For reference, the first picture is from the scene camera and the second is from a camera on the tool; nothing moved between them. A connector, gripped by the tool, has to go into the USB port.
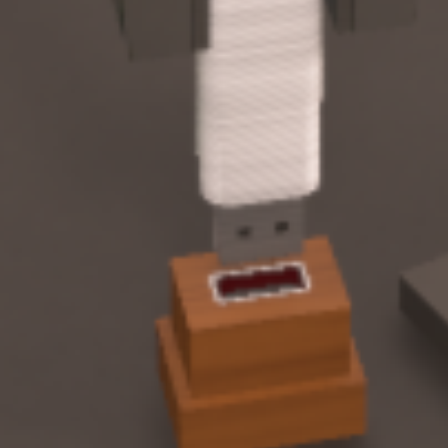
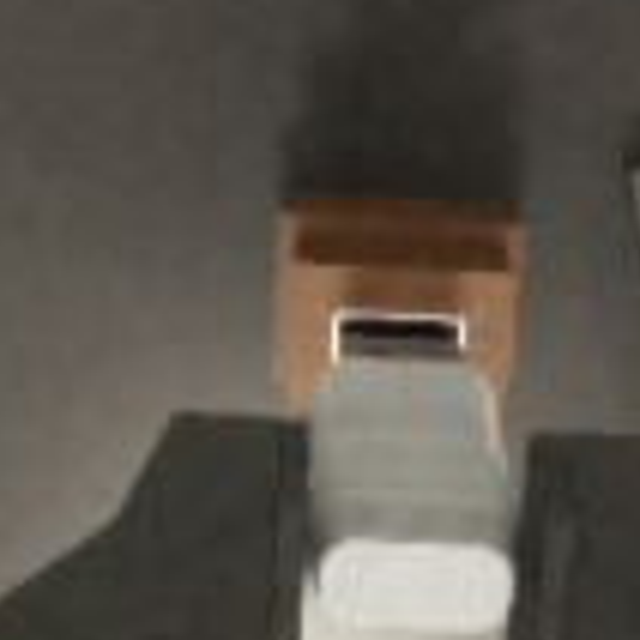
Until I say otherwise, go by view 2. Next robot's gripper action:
It's lined up and straight, so push it straight in.
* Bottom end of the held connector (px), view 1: (259, 250)
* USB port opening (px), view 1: (259, 282)
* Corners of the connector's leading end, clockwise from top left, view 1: (214, 246), (297, 234), (304, 254), (220, 267)
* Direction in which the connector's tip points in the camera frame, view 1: [-0.01, 0.81, 0.59]
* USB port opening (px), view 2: (397, 342)
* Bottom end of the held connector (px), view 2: (398, 359)
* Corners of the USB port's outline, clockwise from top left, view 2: (339, 315), (459, 322), (455, 367), (337, 361)
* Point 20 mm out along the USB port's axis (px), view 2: (402, 405)
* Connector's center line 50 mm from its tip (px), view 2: (413, 565)
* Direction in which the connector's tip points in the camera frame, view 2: [0.02, -0.48, 0.88]
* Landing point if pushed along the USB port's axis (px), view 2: (397, 341)
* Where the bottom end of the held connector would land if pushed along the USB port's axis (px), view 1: (259, 282)
